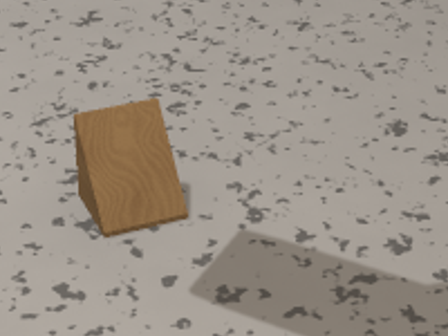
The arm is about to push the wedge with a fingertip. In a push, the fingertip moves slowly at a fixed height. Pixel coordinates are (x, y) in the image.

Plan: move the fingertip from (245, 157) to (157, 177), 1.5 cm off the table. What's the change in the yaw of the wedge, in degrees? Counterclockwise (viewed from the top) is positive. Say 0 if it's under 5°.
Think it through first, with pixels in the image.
In the image, it goes mostly left.
The center of mass is at (127, 173).
The push's line passes below the center of mass.
Pushing left, below the center of mass, turns it clockwise.
Answer: -21
